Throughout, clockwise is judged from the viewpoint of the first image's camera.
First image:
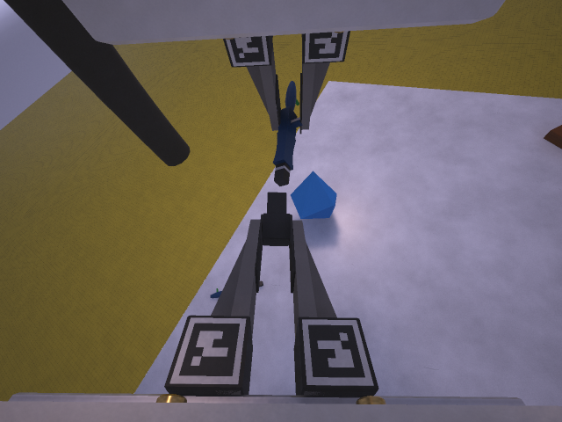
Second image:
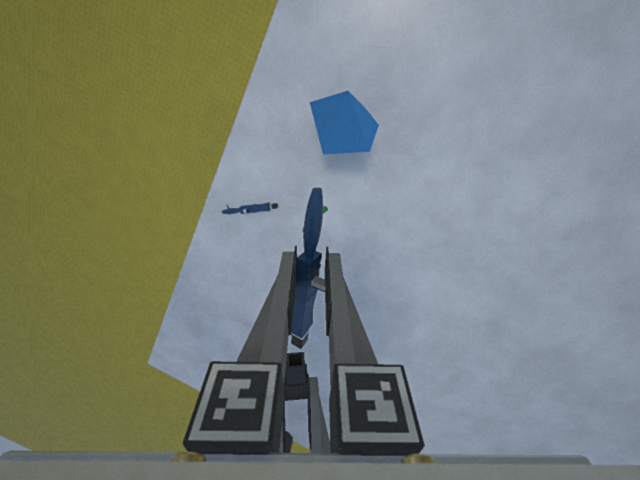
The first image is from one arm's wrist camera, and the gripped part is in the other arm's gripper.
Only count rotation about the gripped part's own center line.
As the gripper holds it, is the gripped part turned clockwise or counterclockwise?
Counterclockwise

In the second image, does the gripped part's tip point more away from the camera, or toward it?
Away

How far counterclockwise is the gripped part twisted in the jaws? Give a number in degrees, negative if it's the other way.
28.9
